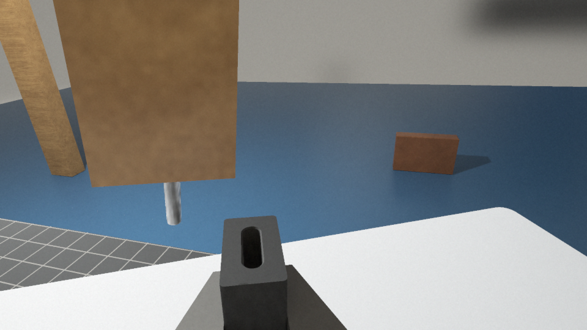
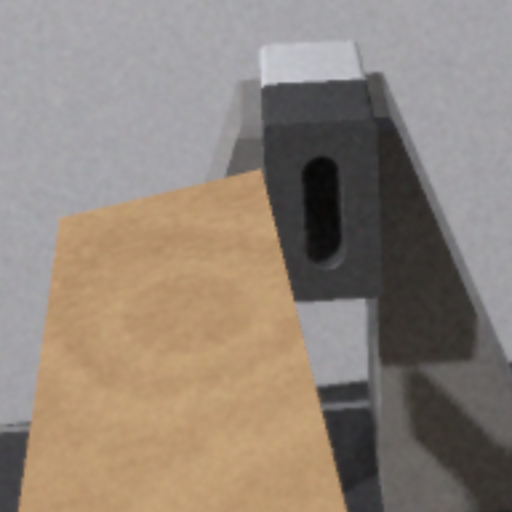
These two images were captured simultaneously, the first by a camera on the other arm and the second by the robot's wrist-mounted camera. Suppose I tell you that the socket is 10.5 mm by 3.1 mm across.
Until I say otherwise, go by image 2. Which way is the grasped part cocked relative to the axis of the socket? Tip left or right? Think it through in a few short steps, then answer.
Tip at (191,262)
30 mm back along its center line: (210,466)
If it were straight, that would be at (174,469)
The difference has a component of 36.0 px right
At about 16.02 px/mm, that's 36.0 / 16.02 = 2.2 mm
Its back end leans asin(2.2 / 30) = 4° that way, so its tip points left
So: Left
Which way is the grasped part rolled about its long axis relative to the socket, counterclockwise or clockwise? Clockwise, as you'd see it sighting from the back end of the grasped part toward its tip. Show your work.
Across its tip, its midline runs from (180,265) to (202,259)
Matched to the socket, that would run from (180,263) to (202,261)
So it's rolled about 9° counterclockwise
So: Counterclockwise
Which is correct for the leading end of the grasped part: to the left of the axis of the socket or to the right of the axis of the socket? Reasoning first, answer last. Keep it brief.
Tip at (191,262), socket at (324,214)
Gap along the axis ≈ 8.1 mm
Pushed straight in, it lands at (194,222)
Its miss has a component of 129.5 px left
Scale that way ≈ 11.51 px/mm
Offset = 129.5 / 11.51 = 11.3 mm
So: Left
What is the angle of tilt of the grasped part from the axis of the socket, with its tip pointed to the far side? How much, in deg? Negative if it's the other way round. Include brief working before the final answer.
Tip at (191,262)
30 mm back along its center line: (210,466)
If it were straight, that would be at (174,469)
The difference has a component of 1.4 px to the near side
At about 13.33 px/mm, that's 1.4 / 13.33 = 0.1 mm
Its back end leans asin(0.1 / 30) = 0° that way
So: 0
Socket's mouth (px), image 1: (251,245)
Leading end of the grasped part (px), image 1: (174,208)
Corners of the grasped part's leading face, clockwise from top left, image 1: (168,195), (180,194), (181,224), (167,225)
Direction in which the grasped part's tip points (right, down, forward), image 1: [-0.07, 0.91, 0.41]
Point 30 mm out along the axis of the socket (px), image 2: (345,390)
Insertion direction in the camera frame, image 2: [-0.09, -0.43, 0.90]
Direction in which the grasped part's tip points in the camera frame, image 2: [-0.16, -0.42, 0.89]
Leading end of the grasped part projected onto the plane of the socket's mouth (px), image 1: (181,251)
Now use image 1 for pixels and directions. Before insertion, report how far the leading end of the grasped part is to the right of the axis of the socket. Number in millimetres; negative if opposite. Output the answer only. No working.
-11.2
